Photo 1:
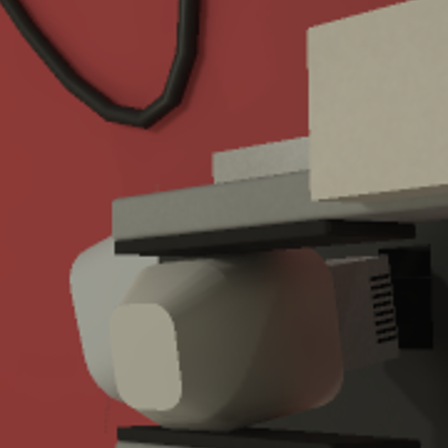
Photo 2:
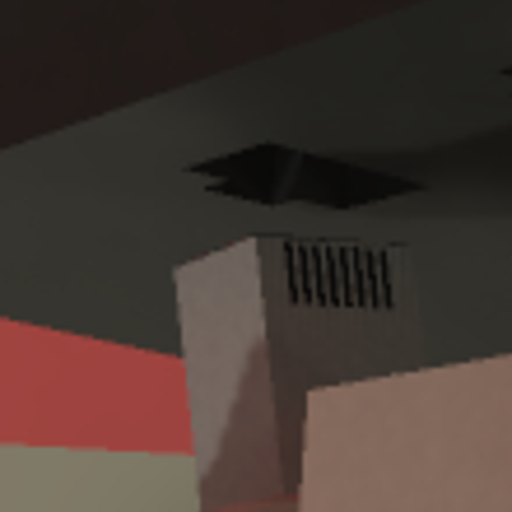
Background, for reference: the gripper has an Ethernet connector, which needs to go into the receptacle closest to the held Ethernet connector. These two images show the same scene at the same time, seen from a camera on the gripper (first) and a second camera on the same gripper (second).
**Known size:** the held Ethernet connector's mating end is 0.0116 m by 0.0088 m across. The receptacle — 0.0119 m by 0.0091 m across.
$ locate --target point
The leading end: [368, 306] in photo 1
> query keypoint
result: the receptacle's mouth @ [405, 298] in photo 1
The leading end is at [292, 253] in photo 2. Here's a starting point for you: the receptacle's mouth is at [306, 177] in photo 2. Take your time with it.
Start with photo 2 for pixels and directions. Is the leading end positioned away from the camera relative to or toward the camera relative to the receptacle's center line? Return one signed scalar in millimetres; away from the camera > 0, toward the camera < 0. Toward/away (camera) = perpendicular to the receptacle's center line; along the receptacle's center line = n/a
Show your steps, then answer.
Photo 2: leading end at [292, 253], receptacle at [306, 177]
Photo 1: leading end at [368, 306], receptacle at [405, 298]
Let g be the gap along the axis, d the offset away from photo 2's camera, and s the offset to the right in photo 2
s ≈ -0.5 mm
In photo 2 it looks 4.3 mm out along the axis: 0.96 g + 0.28 d = 4.3
In photo 1 it looks 1.0 mm across the axis (down is positive): 0.7 d + 0.71 s = 1.0
Solving: g = 3.9 mm, d = 1.9 mm
So: 1.9
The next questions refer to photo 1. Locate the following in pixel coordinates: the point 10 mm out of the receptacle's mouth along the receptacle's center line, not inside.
[342, 297]
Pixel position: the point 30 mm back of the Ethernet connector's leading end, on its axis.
[191, 346]
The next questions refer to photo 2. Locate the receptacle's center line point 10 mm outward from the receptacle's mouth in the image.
[293, 351]
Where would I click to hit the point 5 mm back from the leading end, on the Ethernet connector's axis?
[301, 339]
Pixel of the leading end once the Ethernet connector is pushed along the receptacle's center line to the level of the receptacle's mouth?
[297, 187]
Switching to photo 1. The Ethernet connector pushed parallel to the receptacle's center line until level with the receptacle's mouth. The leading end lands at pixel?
[392, 306]
